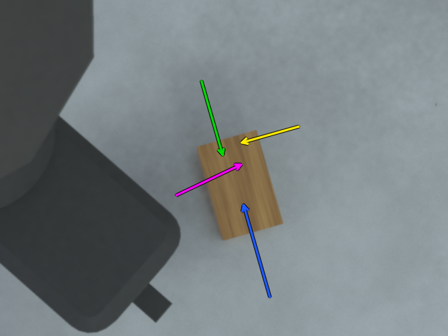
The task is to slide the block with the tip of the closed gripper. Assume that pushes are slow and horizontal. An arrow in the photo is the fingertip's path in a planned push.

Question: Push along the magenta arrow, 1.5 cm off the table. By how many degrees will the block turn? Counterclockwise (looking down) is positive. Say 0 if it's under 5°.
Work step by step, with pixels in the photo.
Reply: The push goes from [176, 195] to [240, 164].
In the photo, it goes mostly right.
The center of mass is at [238, 187].
The push's line passes above the center of mass.
Pushing right, above the center of mass, turns it clockwise.
Answer: -51
